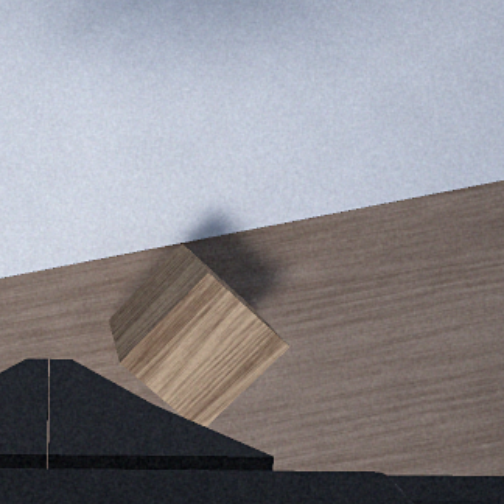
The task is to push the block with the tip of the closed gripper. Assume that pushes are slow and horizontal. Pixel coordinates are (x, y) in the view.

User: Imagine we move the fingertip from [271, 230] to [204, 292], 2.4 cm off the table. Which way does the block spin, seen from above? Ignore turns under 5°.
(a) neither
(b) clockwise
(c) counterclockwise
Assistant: c
